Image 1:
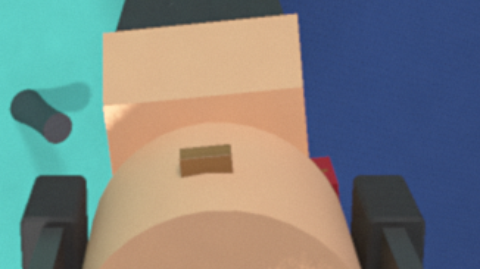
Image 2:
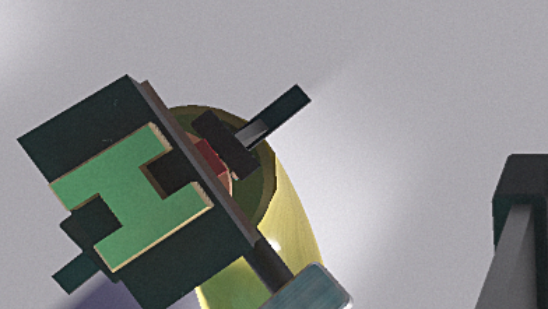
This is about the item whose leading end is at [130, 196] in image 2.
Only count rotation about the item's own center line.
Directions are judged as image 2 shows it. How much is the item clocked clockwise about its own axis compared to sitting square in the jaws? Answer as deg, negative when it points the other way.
+6
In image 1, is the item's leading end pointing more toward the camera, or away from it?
away
